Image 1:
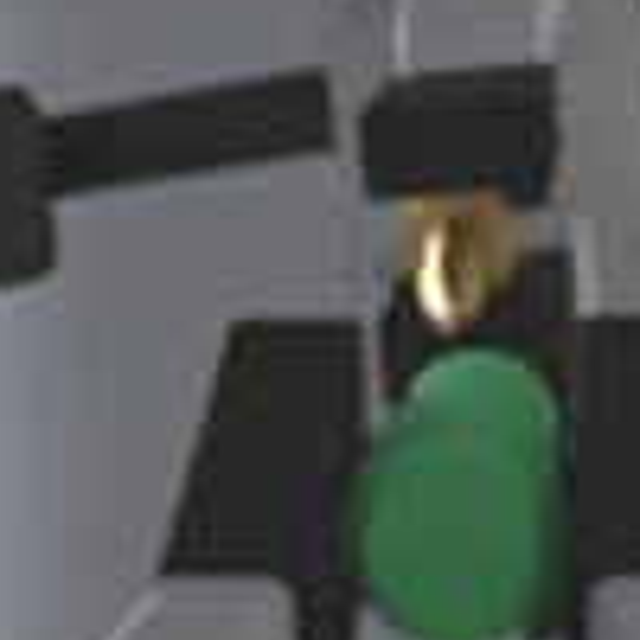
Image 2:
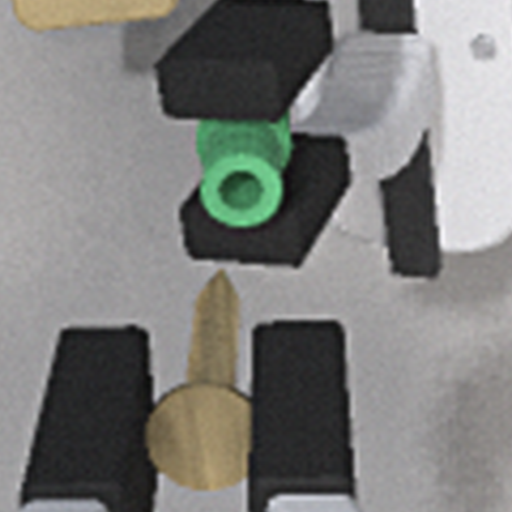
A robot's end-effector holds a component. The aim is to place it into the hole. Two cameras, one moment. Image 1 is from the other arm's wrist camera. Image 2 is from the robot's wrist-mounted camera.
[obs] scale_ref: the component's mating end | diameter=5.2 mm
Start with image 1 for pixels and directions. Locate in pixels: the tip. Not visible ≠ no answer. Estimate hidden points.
(449, 321)
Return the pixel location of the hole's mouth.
(479, 428)
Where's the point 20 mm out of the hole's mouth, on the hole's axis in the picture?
(496, 356)
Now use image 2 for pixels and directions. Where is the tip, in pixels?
(221, 271)
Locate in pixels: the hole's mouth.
(241, 190)
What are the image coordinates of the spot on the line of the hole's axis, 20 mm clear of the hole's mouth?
(237, 269)
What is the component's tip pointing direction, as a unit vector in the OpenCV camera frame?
[0.02, -0.26, 0.97]
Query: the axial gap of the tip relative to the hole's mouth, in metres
0.0274
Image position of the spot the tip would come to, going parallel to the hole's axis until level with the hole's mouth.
(228, 162)
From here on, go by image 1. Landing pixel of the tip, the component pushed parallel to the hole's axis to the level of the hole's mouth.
(417, 413)
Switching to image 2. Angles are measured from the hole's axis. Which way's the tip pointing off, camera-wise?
Away from the camera.
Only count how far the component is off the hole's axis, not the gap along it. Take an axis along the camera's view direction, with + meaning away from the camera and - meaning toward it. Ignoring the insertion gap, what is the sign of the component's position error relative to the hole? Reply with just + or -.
-
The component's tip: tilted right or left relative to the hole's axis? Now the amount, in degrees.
1° right
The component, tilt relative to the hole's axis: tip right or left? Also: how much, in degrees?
1° right
